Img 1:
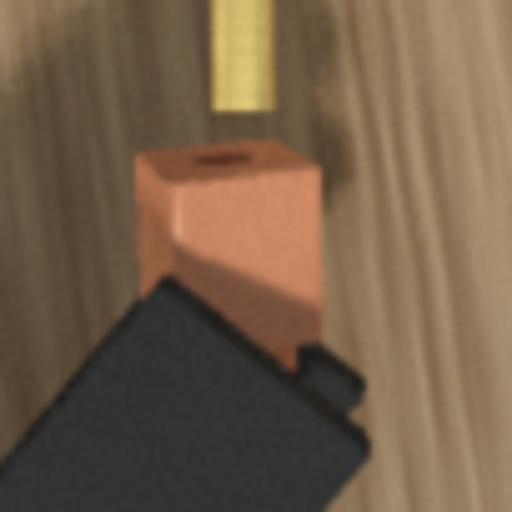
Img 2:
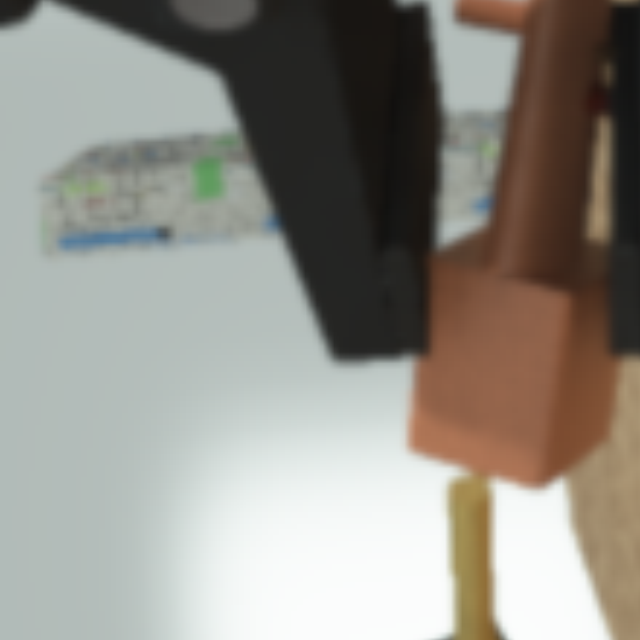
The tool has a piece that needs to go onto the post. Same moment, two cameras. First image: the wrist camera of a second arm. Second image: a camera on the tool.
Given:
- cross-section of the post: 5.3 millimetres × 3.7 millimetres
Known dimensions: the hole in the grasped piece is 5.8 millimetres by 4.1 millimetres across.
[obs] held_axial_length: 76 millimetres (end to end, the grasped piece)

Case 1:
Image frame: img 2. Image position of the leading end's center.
(509, 445)

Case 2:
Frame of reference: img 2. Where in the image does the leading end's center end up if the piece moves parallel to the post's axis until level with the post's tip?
(511, 497)

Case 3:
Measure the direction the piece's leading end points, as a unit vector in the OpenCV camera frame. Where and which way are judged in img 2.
[-0.15, 0.89, 0.43]

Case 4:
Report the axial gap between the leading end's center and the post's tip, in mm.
4.5

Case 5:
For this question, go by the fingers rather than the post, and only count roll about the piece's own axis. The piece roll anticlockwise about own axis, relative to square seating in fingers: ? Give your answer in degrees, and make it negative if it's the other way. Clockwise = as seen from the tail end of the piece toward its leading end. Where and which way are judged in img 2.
-22

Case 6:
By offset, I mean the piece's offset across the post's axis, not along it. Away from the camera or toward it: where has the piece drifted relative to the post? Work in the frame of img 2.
Toward it

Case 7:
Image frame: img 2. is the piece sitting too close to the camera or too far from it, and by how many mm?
too close to the camera, 2.0 mm

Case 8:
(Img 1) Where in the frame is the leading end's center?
(226, 158)

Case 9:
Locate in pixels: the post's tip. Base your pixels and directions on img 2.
(469, 488)

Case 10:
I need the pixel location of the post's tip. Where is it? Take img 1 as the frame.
(243, 109)

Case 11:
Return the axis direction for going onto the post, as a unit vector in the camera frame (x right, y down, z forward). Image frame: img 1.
[0.00, -1.00, -0.02]

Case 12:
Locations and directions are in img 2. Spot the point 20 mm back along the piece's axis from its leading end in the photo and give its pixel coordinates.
(542, 199)

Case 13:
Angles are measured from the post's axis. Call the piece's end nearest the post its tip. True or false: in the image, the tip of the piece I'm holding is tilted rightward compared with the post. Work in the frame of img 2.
False

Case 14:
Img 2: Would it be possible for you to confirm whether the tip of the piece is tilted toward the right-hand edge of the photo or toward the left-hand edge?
It is tilted toward the left-hand edge.

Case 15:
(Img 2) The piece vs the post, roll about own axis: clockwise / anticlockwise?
clockwise

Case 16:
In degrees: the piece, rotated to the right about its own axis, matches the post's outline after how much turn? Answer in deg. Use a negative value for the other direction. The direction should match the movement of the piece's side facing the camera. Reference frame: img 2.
+22

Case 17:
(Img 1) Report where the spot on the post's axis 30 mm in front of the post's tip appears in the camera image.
(245, 452)

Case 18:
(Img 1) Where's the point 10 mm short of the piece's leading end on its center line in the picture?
(229, 268)

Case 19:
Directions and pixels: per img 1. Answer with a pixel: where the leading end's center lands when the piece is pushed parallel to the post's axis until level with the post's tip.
(225, 107)

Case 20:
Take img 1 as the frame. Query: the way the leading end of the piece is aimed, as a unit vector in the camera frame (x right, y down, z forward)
[-0.01, -0.99, -0.16]

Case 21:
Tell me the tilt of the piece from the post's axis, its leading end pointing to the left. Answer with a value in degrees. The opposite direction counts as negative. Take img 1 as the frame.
+1
